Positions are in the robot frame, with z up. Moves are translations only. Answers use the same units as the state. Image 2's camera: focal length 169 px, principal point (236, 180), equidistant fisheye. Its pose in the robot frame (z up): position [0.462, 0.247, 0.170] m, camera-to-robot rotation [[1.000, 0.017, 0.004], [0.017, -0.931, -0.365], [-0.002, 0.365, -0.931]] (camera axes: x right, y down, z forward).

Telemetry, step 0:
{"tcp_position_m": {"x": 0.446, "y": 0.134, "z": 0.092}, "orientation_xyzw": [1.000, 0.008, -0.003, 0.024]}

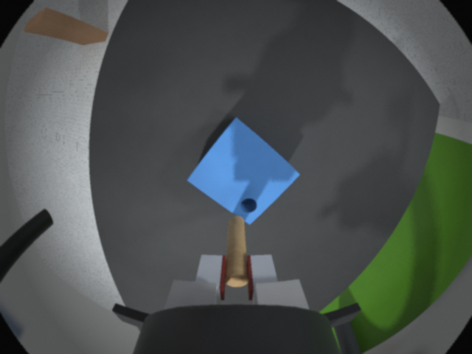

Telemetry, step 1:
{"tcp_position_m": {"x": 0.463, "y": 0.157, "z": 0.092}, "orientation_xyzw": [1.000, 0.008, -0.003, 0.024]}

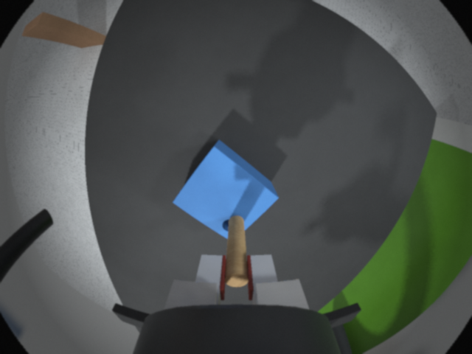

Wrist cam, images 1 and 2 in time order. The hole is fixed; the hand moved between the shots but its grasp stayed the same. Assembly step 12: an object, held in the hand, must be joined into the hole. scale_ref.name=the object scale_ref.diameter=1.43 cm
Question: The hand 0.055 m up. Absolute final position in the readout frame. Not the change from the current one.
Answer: {"x": 0.463, "y": 0.157, "z": 0.147}
